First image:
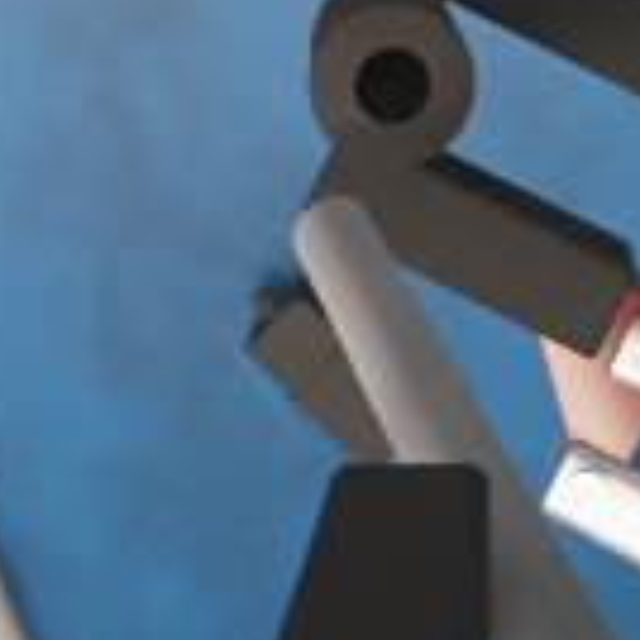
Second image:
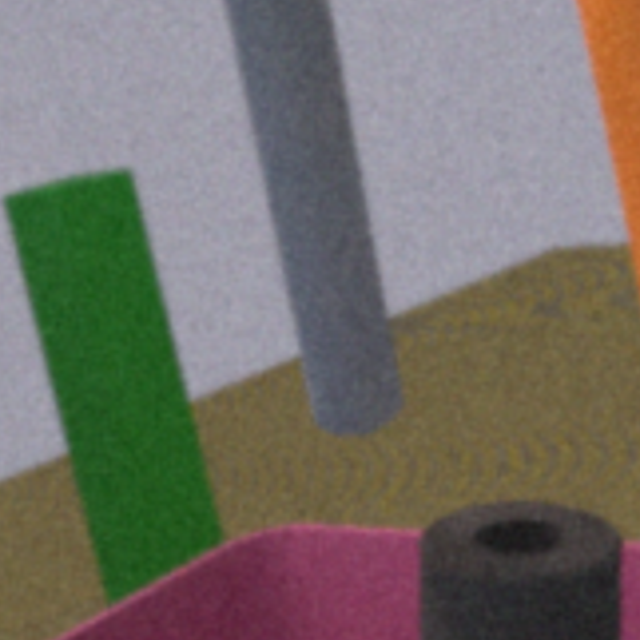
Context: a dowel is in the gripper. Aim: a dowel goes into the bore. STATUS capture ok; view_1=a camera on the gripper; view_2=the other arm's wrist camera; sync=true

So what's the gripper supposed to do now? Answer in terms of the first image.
Tilt the dowel's back end 14° to the left and 15° toward the top of the picture, pivoting on its tip. Shift the dowel 5.8 mm to the right and 10.9 mm toward the top of the picture. Then push it straight in.
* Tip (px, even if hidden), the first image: (330, 229)
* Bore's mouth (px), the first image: (392, 86)
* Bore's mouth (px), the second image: (520, 536)
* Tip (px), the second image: (359, 410)
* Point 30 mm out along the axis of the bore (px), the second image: (520, 153)
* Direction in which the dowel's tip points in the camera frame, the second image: [0.12, 0.88, 0.46]
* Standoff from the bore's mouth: 10.0 mm
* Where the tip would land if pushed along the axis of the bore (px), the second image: (360, 535)
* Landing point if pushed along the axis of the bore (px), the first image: (330, 204)
